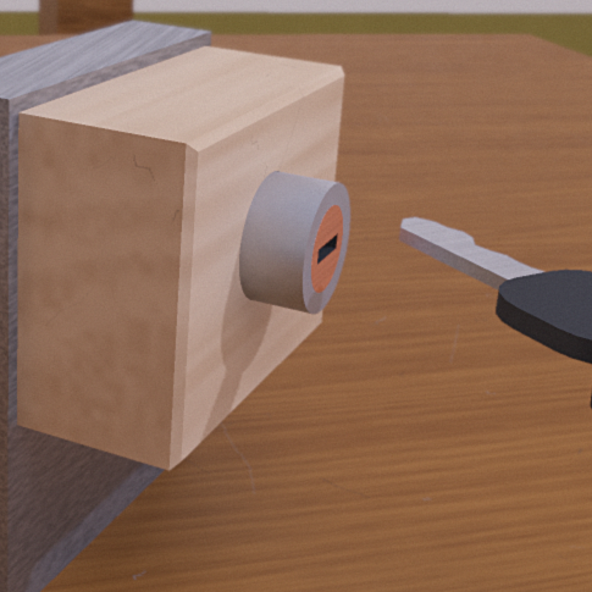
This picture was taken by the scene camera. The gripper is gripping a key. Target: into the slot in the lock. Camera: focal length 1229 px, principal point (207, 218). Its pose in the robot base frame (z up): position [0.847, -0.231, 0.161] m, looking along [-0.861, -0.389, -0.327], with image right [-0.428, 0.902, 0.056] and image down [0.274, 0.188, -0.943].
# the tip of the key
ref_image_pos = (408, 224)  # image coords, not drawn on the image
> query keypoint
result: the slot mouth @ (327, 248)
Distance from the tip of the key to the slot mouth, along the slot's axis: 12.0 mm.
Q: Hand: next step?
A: Swing the key's back end 11° up in the image and 30° away from the camera, pivoting on its tip. Shift the key 6.6 mm down in the image and 2.4 mm towards the camera. Then slide it straight in.
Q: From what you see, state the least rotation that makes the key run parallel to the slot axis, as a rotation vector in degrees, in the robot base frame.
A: [1, 0, 32]
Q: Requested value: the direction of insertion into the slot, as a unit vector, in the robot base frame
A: [0.00, -1.00, 0.00]
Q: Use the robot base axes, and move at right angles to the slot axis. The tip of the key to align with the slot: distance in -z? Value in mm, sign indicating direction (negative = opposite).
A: 5.3
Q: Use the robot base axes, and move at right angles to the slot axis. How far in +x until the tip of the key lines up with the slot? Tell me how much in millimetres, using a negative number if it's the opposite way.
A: 4.5
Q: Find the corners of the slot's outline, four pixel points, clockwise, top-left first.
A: (318, 249), (337, 233), (336, 248), (316, 265)
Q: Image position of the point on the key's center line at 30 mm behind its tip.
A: (545, 290)
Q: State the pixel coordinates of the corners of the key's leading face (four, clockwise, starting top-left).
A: (403, 219), (415, 217), (413, 230), (401, 232)
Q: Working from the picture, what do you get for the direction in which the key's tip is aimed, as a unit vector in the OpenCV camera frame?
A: [-0.53, -0.32, 0.78]
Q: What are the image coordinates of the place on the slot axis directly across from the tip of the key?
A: (396, 263)
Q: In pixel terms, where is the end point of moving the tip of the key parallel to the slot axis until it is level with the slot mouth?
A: (339, 211)
